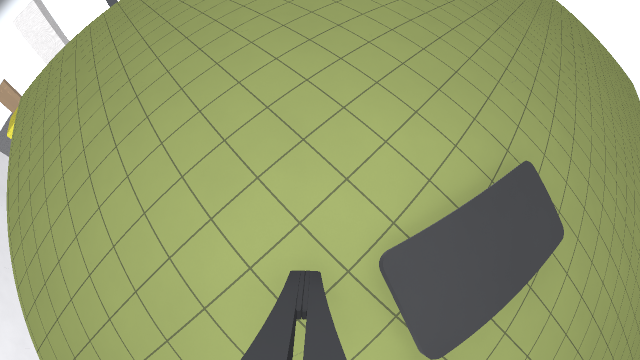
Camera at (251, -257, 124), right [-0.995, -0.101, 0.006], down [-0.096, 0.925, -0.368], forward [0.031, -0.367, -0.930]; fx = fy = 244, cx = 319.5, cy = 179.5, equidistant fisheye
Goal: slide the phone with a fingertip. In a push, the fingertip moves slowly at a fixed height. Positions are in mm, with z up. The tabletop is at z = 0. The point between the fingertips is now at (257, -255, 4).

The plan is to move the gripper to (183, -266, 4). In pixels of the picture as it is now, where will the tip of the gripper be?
(447, 259)

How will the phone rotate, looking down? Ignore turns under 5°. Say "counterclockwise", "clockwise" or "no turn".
no turn

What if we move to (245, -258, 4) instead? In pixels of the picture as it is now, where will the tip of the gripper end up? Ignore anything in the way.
(330, 270)
